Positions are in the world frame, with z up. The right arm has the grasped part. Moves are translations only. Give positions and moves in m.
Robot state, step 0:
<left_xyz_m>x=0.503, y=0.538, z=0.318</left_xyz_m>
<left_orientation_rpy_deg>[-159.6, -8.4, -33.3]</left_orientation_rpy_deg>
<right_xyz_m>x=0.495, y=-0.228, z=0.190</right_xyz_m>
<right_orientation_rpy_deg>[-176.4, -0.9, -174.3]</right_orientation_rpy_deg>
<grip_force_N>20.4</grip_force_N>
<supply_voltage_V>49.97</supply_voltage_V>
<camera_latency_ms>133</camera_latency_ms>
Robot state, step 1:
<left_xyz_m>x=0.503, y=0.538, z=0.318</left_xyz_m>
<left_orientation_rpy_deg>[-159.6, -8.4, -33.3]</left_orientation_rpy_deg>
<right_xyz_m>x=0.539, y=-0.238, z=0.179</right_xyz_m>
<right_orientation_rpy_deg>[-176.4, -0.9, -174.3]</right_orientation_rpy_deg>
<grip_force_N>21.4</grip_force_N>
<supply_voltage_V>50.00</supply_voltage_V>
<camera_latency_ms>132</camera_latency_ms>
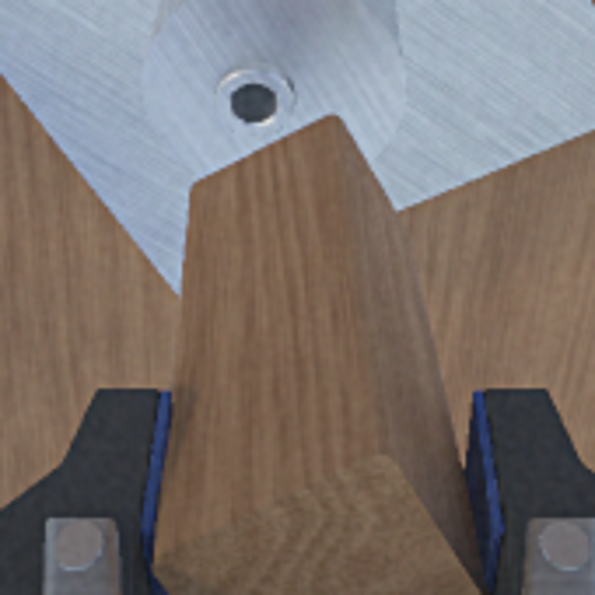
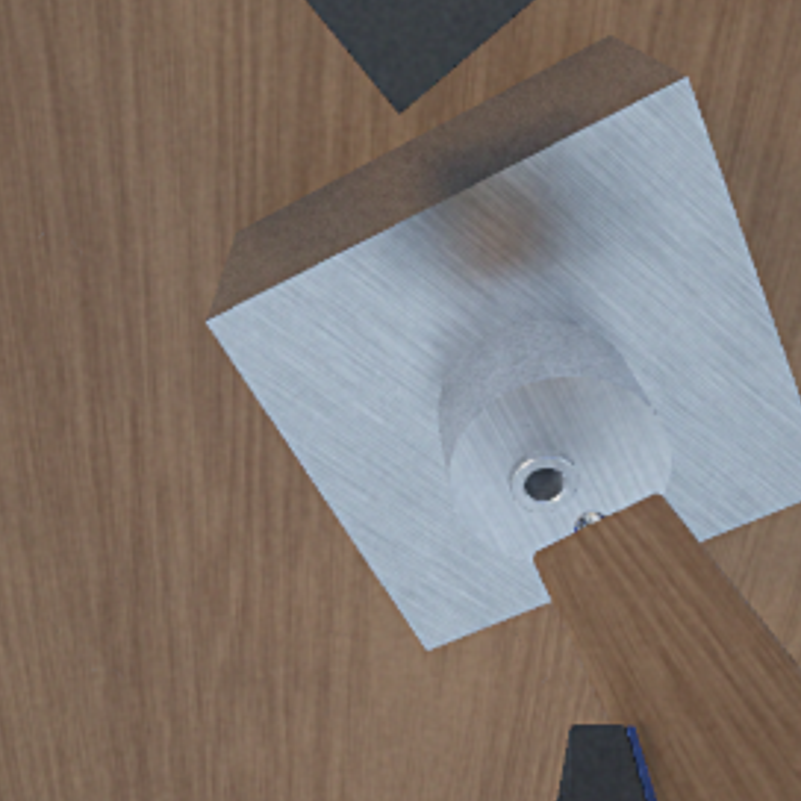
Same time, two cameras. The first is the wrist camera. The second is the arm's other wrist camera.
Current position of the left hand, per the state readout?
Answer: x=0.503, y=0.538, z=0.318
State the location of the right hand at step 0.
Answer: x=0.495, y=-0.228, z=0.190
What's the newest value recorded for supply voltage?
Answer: 50.00 V
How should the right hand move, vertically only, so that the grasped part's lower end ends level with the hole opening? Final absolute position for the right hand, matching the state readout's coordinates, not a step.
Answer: x=0.539, y=-0.238, z=0.168
